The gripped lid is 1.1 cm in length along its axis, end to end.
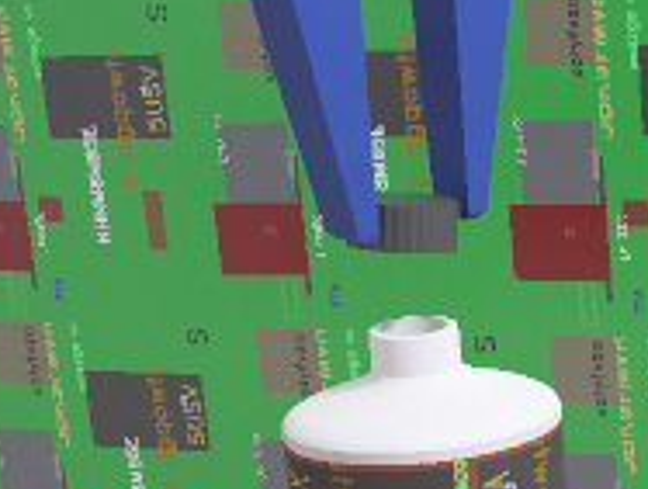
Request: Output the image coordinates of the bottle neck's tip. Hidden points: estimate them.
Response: (412, 326)

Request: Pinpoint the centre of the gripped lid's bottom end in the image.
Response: (402, 245)

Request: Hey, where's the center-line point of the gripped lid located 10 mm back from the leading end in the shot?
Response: (402, 203)

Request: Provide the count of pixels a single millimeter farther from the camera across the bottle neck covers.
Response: 0.9

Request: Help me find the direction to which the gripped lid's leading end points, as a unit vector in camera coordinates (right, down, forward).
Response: [-0.03, 0.95, 0.30]

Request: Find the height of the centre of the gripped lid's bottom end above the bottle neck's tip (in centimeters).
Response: 2.0

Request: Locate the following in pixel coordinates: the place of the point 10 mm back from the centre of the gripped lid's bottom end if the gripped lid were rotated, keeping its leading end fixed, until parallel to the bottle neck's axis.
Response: (398, 204)

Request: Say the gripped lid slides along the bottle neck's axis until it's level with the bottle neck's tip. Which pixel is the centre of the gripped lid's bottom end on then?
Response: (409, 326)

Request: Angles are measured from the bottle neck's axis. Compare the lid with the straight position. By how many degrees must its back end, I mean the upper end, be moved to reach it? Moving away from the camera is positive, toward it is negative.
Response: -3°

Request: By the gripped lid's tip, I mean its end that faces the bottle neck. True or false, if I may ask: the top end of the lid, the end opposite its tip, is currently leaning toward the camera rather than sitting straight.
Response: False

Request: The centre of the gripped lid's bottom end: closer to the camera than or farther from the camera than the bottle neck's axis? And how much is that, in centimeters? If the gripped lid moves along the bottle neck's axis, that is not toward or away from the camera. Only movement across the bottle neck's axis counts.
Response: Hard to tell from this view: somewhere between 0.3 cm closer and 1.3 cm farther. I'd look again from closer, or from another side.
